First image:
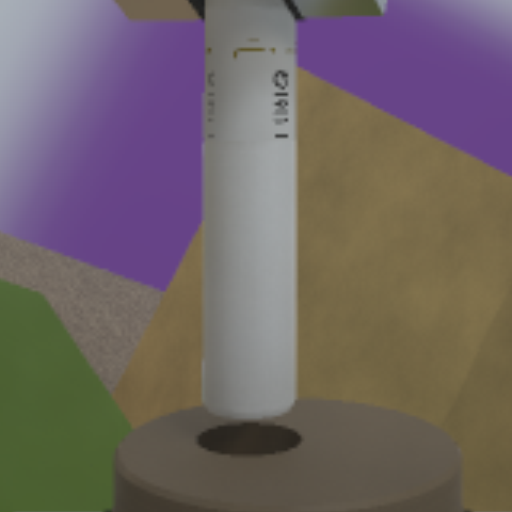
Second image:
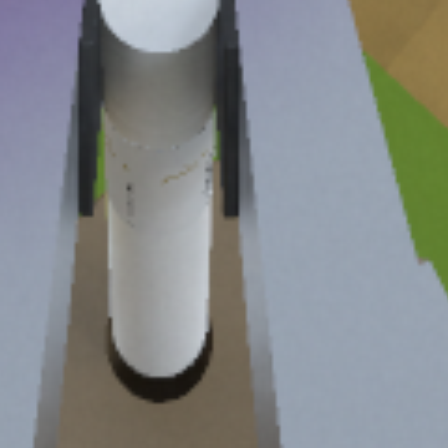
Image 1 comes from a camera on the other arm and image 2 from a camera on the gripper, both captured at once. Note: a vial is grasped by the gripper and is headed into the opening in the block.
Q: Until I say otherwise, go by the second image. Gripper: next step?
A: It's lined up and straight, so push it straight in.
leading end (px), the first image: [248, 407]
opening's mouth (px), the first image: [249, 438]
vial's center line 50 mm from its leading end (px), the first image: [249, 34]
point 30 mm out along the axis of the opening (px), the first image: [249, 211]
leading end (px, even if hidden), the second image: [159, 323]
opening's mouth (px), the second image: [159, 337]
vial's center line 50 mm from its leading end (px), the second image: [159, 107]
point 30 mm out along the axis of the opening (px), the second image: [160, 220]
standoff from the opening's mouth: 4 mm
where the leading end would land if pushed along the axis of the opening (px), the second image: [159, 338]
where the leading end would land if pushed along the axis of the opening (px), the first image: [248, 438]
